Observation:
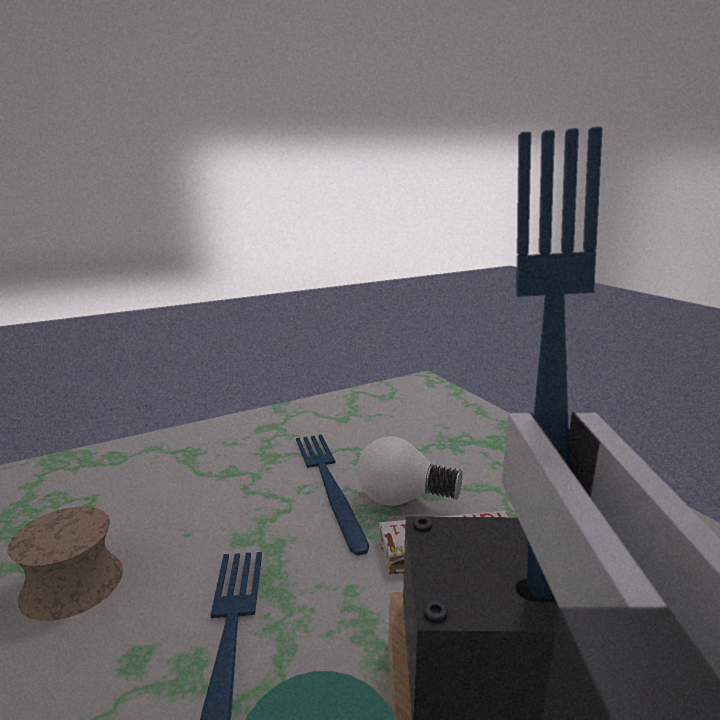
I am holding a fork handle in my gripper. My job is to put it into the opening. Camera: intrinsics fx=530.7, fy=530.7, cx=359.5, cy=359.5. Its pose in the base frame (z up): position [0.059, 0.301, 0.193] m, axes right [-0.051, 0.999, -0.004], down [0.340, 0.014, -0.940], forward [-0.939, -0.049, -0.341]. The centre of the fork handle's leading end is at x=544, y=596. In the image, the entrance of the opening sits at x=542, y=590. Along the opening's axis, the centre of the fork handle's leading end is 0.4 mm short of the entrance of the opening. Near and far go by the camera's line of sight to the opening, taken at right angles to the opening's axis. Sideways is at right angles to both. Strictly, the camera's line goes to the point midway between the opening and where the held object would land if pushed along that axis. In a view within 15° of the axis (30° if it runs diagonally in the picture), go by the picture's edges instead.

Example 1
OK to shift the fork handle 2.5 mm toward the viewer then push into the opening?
No. That move goes the wrong way. Tilt the fork handle's top 5° to the right and 4° toward the viewer, pivoting on its lower end. Shift the fork handle 2.5 mm away from the viewer. Then push it straight in.
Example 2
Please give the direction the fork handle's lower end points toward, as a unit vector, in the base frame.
[0.09, 0.06, -0.99]
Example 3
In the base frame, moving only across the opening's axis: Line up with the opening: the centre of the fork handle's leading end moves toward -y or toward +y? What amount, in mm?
-y, 0.1 mm
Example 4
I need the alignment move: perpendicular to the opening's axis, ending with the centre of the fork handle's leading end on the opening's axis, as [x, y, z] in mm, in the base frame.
[-2.7, -0.1, 0.0]
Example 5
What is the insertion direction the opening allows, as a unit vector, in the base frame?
[0.00, 0.00, -1.00]
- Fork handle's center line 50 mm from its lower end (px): x=550, y=434
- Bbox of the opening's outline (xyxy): [515, 579, 569, 602]
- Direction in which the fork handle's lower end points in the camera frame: [0.06, 0.97, 0.25]
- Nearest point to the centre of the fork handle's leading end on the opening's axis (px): x=542, y=589
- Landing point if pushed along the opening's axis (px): x=544, y=597
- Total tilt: 6°
